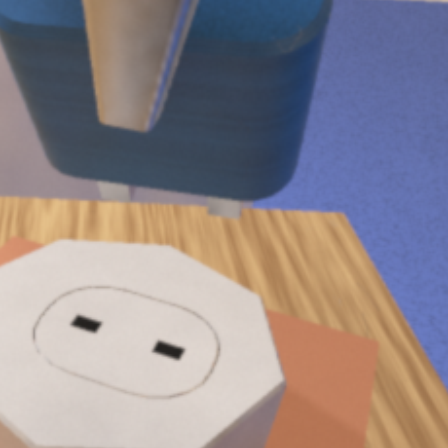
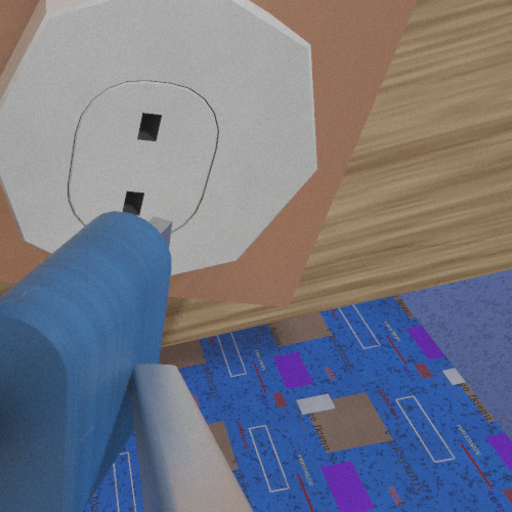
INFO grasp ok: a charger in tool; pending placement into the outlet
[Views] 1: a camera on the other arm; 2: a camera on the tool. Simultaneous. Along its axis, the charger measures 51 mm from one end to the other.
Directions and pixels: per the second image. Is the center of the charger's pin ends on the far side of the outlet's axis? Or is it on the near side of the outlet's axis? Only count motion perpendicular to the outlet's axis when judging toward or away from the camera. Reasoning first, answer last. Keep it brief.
The second image: leading end at (156, 277), outlet at (141, 166)
The first image: leading end at (171, 201), outlet at (126, 336)
Let g be the gap along the axis, d the offset away from the second image's camera, and s the offset to the right in the second image
s ≈ -3.0 mm
In the second image it looks 23.1 mm out along the axis: 0.46 g + 0.89 d + 0.02 s = 23.1
In the first image it looks 28.4 mm out along the axis: 0.76 g + 0.07 d + 0.64 s = 28.4
Solving: g = 39.4 mm, d = 5.7 mm
So: Far side
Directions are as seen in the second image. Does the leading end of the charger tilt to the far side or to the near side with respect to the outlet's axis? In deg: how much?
Far side, 14°
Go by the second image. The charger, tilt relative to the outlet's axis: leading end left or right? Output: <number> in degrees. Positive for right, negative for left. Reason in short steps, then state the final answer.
Leading end at (156, 277)
50 mm back along its center line: (24, 433)
If it were straight, that would be at (209, 491)
The difference has a component of 165.0 px left
At about 6.86 px/mm, that's 165.0 / 6.86 = 24.1 mm
Its back end leans asin(24.1 / 50) = 29° that way, so its leading end points right
So: 29
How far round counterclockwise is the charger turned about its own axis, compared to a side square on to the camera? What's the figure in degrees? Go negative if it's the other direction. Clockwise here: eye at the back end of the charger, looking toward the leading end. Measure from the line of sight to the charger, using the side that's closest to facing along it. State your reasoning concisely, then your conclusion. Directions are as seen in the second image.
Across its leading end, its midline runs from (147, 274) to (165, 280)
Square to the camera, that would run from (149, 271) to (164, 283)
So it's rolled about 27° counterclockwise
So: 27
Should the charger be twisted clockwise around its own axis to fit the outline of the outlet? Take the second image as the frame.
Yes
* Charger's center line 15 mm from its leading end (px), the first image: (166, 156)
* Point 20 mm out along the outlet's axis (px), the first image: (134, 270)
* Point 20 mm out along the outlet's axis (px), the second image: (152, 205)
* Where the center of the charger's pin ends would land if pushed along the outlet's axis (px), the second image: (134, 188)
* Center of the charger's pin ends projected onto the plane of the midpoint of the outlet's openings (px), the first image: (150, 345)
